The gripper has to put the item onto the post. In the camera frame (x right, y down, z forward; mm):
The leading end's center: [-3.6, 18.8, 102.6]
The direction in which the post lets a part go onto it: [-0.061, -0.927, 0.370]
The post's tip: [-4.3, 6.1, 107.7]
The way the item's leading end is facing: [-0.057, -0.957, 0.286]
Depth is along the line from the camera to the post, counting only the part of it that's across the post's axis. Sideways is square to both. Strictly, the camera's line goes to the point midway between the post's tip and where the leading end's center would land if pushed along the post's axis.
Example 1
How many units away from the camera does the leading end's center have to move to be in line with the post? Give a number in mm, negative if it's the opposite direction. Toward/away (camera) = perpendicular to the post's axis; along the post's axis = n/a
0.0

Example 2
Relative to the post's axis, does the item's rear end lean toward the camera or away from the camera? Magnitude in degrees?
Away, 5°

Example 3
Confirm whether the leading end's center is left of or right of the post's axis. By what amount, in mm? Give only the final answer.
Left, 0.1 mm
